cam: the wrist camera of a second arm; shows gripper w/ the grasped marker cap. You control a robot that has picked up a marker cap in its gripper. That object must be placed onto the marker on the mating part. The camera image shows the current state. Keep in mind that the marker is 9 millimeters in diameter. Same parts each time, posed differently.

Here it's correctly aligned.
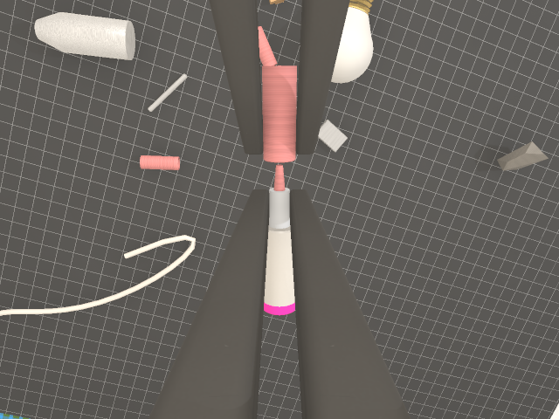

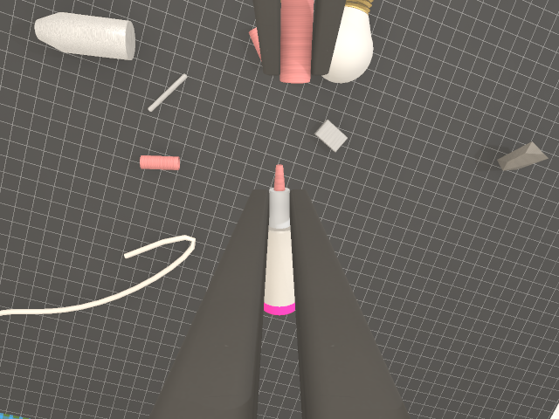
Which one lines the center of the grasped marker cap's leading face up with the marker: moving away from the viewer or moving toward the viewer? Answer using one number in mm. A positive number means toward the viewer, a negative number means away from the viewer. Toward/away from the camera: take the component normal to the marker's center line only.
21.0
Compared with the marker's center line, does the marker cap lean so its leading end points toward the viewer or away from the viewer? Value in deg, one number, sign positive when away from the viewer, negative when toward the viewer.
6
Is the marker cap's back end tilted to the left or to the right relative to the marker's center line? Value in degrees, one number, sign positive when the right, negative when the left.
1
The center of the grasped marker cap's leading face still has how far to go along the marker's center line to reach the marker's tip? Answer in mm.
30.6 mm

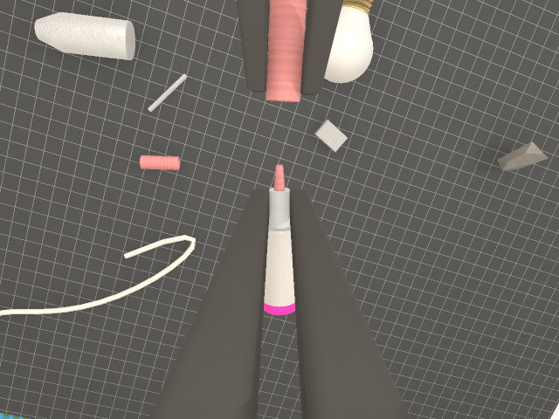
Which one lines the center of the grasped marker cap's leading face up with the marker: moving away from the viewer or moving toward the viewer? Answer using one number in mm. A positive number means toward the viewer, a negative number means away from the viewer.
-0.8
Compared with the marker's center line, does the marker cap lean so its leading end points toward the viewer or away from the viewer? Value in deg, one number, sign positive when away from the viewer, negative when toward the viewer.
-4
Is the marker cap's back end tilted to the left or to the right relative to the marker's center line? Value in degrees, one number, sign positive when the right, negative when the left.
3
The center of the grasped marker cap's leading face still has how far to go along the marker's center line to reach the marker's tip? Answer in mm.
24.0 mm
